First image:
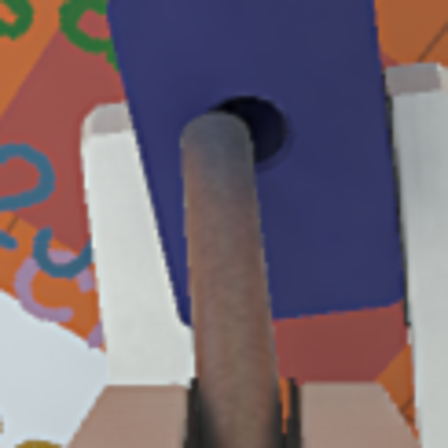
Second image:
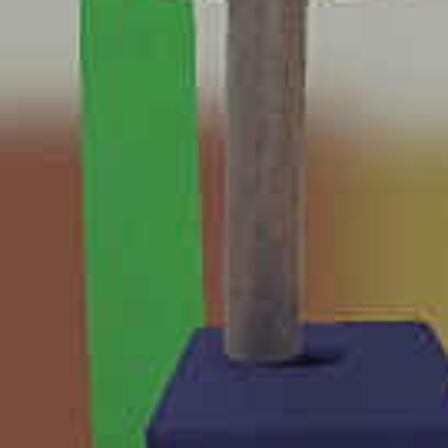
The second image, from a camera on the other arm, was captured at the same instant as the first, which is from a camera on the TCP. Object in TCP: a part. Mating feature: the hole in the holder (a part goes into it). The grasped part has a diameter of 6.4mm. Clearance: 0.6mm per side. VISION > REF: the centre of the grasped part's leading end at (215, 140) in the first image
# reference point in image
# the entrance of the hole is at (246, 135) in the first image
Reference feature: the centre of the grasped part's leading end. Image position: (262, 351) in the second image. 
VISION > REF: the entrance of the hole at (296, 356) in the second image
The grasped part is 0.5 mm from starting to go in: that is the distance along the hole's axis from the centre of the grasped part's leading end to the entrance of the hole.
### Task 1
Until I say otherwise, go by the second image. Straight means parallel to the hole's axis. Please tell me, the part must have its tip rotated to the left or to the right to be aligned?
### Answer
To the right.

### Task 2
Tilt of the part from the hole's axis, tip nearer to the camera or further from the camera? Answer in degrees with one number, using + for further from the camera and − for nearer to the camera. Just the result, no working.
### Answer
7
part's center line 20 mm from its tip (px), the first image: (229, 296)
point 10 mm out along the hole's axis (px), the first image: (247, 198)
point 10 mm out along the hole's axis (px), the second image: (292, 239)
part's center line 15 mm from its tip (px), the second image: (264, 176)
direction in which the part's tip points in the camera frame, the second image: [-0.03, 0.92, 0.38]
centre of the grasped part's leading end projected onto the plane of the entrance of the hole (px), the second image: (262, 357)
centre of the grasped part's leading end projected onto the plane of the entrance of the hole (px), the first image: (215, 137)
